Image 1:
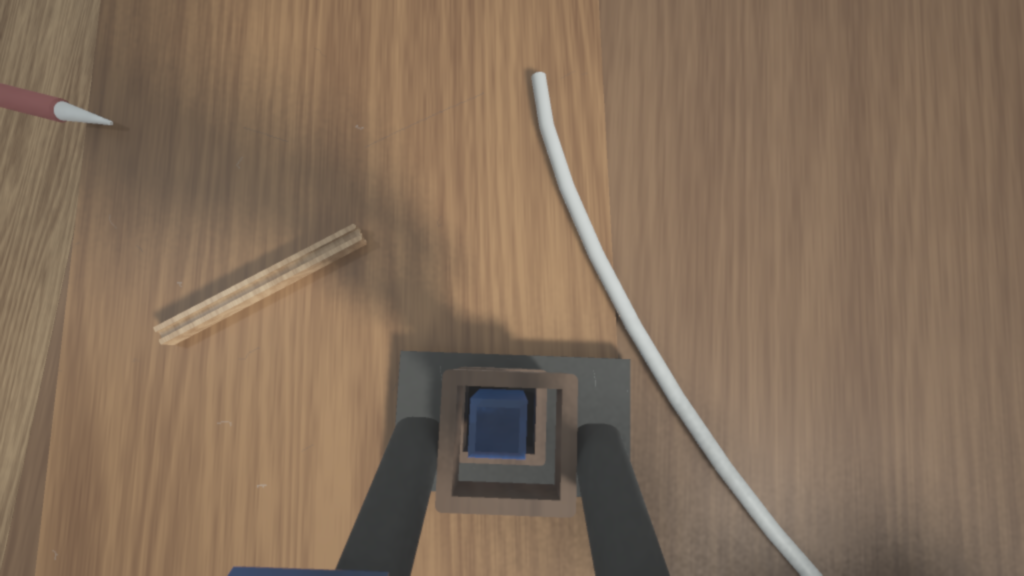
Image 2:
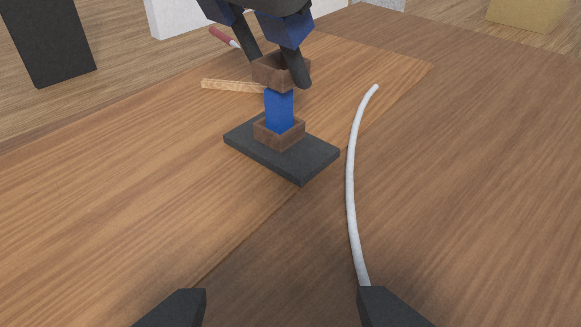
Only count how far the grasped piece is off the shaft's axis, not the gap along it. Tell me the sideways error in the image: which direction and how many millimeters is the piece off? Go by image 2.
Right, 2 mm

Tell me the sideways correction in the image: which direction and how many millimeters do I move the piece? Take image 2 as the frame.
Left, 2 mm

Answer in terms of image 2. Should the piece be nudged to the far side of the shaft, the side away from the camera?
Yes
